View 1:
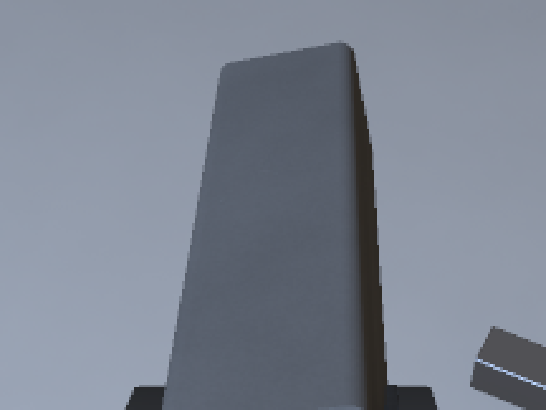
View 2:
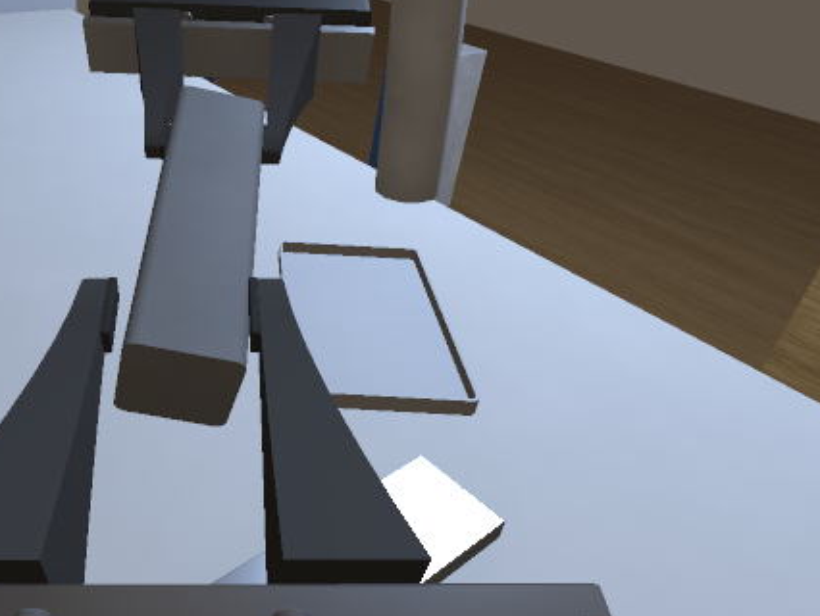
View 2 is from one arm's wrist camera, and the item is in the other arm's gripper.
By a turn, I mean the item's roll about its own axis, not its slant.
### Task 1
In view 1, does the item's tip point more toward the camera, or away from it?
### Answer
Away

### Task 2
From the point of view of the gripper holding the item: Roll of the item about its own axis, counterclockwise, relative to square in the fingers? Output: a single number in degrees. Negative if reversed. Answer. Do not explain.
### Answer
11.1

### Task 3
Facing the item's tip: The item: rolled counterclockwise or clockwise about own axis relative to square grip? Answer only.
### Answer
Clockwise

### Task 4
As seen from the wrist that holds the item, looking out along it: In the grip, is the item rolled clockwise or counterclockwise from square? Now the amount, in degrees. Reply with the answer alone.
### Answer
Counterclockwise, 11.1°
